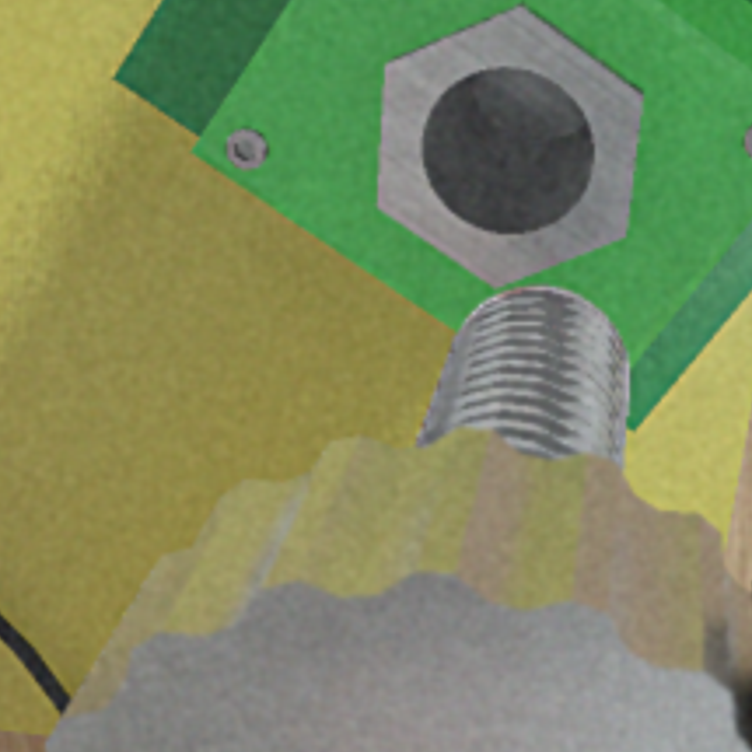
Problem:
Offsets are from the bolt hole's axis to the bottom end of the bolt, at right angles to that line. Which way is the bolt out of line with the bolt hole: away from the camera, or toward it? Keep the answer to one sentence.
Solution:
It is out of line away from the camera.

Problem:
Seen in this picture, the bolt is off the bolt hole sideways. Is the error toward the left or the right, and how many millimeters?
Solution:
Toward the right, 10.0 mm
